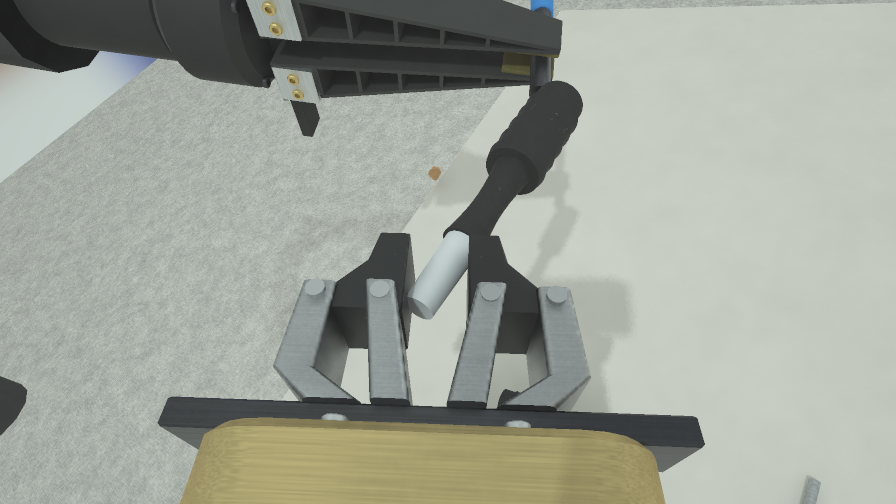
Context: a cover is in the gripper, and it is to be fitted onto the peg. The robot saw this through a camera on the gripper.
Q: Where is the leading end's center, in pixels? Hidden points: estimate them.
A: [559, 103]
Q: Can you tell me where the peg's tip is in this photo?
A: [539, 94]
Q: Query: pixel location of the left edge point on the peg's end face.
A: [529, 95]
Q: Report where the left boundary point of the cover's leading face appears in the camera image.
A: [536, 99]
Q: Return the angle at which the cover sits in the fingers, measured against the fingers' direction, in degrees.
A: 27 degrees
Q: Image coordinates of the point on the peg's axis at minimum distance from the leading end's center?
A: [539, 102]
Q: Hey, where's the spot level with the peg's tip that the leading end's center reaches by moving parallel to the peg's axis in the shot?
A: [559, 95]
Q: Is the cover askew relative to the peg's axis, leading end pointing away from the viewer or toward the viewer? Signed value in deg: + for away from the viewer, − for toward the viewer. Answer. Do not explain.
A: 12
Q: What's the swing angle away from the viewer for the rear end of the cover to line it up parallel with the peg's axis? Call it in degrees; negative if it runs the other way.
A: 12
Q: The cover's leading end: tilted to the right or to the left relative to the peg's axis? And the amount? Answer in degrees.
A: right, 21 degrees
